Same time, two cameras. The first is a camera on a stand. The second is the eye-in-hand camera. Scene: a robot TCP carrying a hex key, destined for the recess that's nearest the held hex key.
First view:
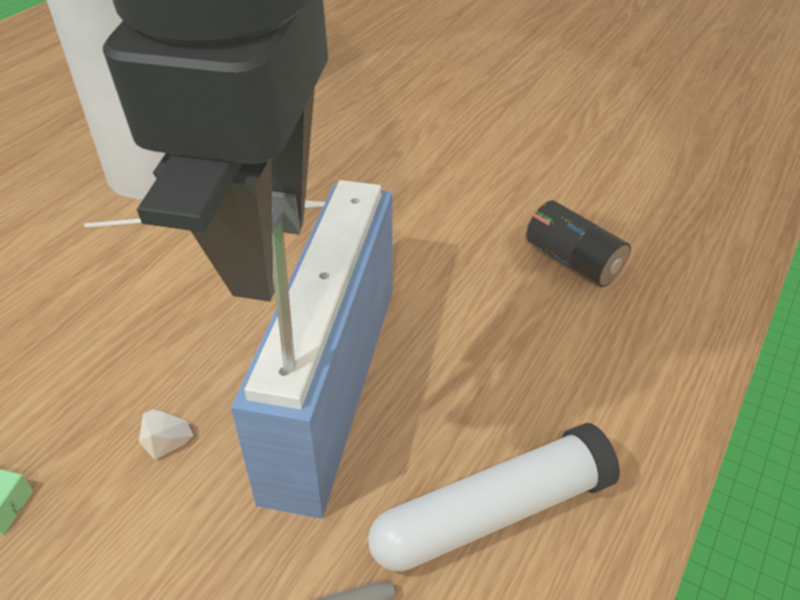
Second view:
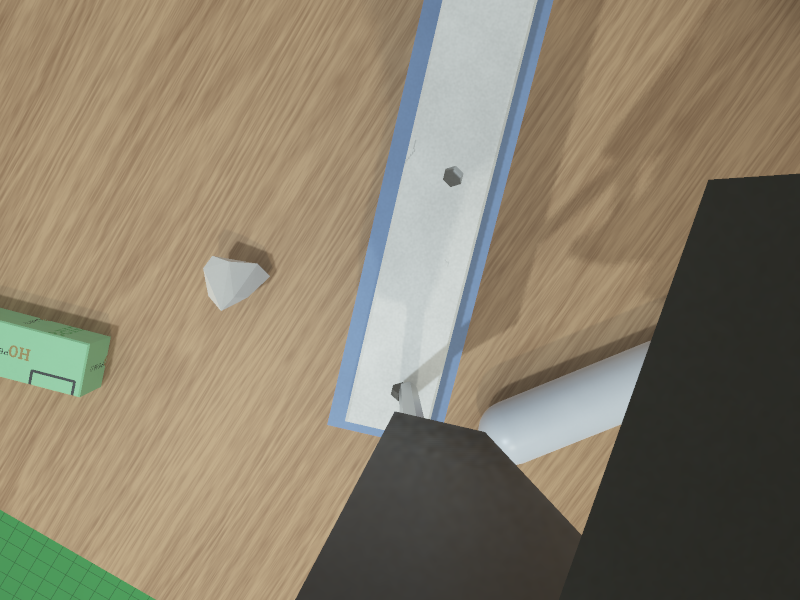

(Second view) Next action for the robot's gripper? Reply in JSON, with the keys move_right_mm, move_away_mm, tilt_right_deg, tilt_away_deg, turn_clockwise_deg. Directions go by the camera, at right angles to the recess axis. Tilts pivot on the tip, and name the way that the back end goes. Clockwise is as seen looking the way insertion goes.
{"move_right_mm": -2.1, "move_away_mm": 0.9, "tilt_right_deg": -1, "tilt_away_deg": 6, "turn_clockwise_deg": 0}
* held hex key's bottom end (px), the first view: [289, 367]
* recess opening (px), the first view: [284, 371]
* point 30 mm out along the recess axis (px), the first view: [276, 322]
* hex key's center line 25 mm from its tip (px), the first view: [285, 322]
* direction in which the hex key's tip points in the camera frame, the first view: [-0.02, 0.78, 0.63]
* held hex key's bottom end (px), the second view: [407, 390]
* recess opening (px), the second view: [400, 391]
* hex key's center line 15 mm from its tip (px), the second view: [409, 402]
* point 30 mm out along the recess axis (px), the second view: [399, 433]
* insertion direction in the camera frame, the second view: [0.01, -0.13, 0.99]
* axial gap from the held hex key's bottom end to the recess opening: 1 mm
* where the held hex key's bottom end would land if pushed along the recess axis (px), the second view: [407, 388]
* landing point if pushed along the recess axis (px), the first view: [289, 369]
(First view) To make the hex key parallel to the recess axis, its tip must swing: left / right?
right
